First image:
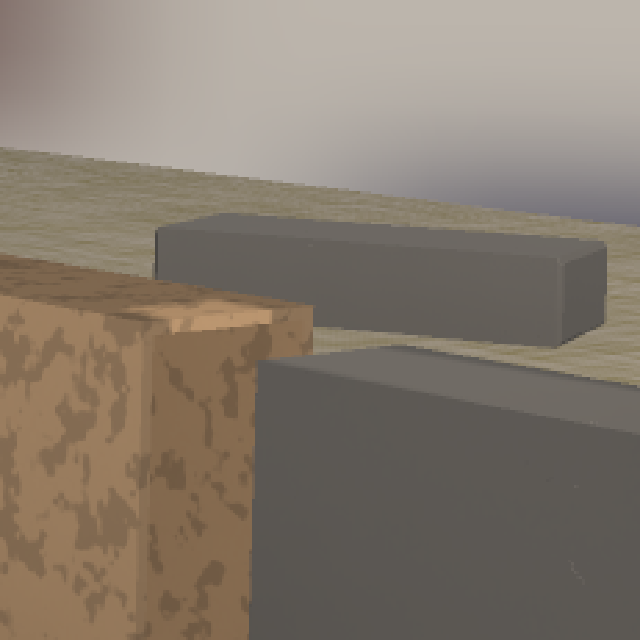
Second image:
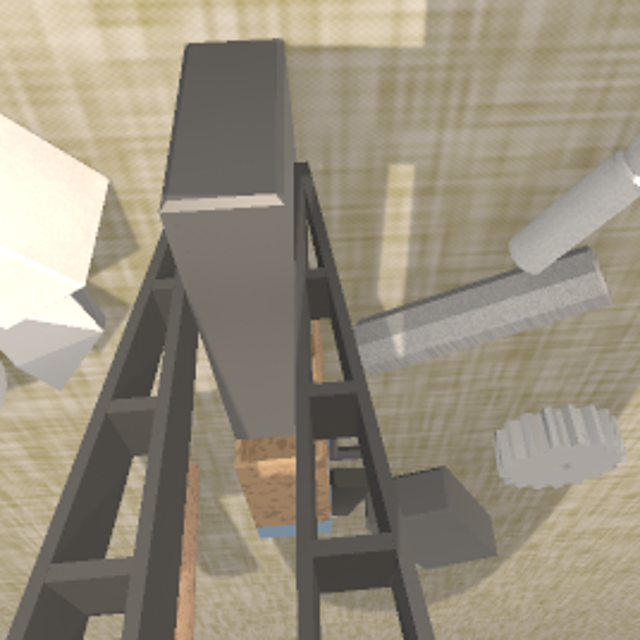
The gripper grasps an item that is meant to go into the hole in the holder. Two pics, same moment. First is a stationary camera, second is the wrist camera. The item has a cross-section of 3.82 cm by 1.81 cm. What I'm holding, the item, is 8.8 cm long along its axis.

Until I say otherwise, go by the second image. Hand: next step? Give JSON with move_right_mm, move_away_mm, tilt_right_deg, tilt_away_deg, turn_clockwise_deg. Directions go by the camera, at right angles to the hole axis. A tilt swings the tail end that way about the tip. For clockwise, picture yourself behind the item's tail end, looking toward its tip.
{"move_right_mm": -0.1, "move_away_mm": -0.1, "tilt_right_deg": 0, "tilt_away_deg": 0, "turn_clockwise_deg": 0}
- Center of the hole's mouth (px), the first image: (224, 543)
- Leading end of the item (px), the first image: (314, 569)
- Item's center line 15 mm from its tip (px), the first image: (447, 605)
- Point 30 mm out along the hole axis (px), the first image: (483, 614)
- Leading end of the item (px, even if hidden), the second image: (276, 359)
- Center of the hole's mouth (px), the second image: (279, 379)
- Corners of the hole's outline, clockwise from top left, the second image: (246, 314), (313, 309), (318, 455), (239, 462)
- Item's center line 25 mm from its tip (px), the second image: (266, 308)
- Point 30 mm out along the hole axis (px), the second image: (268, 322)
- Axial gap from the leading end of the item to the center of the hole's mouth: 11 mm
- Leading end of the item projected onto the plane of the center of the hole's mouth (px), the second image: (280, 379)
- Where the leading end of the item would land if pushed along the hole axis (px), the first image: (224, 545)
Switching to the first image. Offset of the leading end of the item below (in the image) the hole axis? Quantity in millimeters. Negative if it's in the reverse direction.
0
